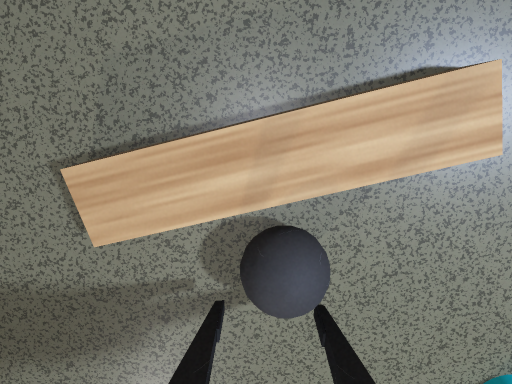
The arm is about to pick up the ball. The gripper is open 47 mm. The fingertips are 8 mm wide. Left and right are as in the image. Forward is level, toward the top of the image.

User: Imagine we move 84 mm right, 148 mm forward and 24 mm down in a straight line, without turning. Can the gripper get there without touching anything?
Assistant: No
